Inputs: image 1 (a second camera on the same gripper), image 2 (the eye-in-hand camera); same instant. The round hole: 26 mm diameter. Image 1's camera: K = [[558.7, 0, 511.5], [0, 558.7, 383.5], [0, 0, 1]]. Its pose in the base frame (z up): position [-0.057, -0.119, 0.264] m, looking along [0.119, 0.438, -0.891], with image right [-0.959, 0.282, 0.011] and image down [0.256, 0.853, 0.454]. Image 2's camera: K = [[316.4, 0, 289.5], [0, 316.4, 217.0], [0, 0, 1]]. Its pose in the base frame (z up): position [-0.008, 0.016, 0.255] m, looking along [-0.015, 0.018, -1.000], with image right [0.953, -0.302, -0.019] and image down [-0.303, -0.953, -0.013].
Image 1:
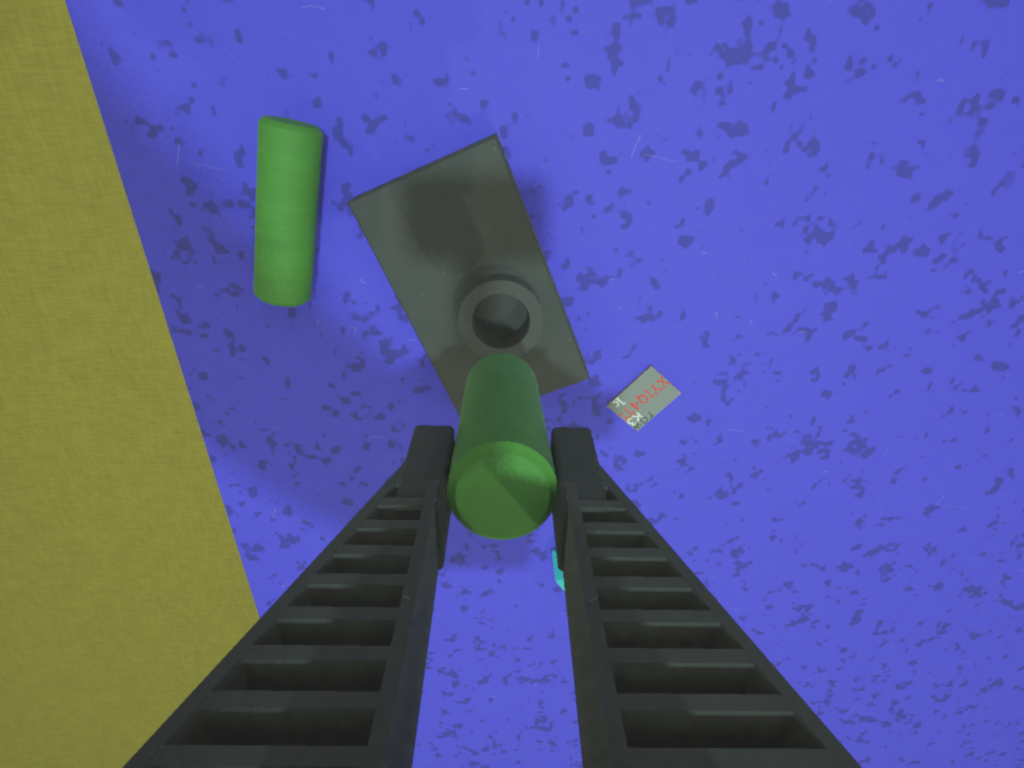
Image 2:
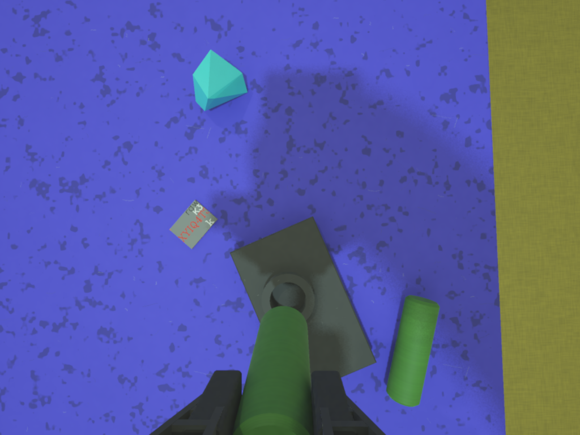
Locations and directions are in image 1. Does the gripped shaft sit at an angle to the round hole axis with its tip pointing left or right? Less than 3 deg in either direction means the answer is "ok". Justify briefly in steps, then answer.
Tip at (501, 385)
50 mm back along its center line: (502, 445)
If it were straight, that would be at (500, 470)
The difference has a component of 1.2 px right
At about 3.75 px/mm, that's 1.2 / 3.75 = 0.3 mm
Its rear end leans asin(0.3 / 50) = 0° that way
=> ok
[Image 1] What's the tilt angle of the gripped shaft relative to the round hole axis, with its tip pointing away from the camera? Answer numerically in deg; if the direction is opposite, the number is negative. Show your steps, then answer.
If it were straight, the gripped shaft would be seen about 27° from end-on
It's seen about 18° from end-on
Its rear end leans 27 - 18 = 9° towards the camera, so its tip points away from the camera
=> 9
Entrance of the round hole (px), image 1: (500, 321)
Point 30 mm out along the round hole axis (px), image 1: (500, 348)
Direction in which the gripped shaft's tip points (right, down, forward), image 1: [-0.02, -0.31, 0.95]
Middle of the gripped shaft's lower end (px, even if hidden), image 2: (283, 326)
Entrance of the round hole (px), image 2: (287, 300)
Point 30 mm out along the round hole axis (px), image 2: (286, 312)
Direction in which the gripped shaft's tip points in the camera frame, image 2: [0.03, -0.14, 0.99]
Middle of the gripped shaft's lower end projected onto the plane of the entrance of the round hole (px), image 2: (287, 298)
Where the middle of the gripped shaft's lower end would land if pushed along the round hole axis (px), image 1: (502, 324)
